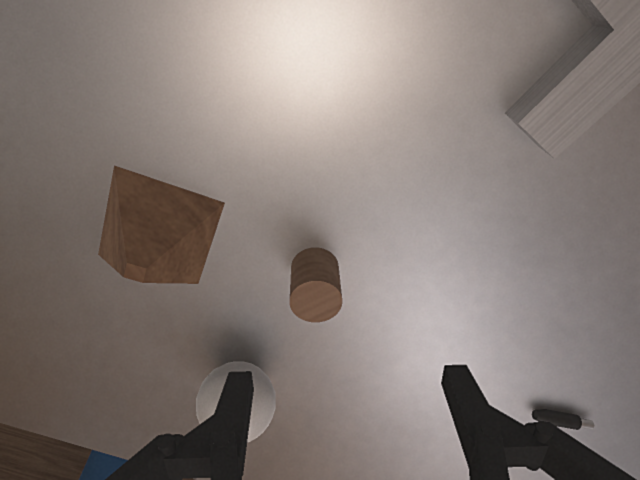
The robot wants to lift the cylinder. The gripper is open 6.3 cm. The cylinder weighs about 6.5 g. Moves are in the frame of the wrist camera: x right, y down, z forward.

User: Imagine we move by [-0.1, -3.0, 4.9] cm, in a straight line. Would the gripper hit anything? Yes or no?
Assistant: No

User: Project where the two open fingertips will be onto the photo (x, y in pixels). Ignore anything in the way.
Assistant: [266, 277] and [408, 273]

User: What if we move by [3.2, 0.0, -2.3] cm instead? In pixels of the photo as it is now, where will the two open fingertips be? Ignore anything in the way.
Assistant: [355, 406] and [578, 399]

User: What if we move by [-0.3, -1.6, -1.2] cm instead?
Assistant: [237, 342] and [444, 336]

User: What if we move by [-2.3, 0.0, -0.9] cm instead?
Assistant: [175, 389] and [377, 383]
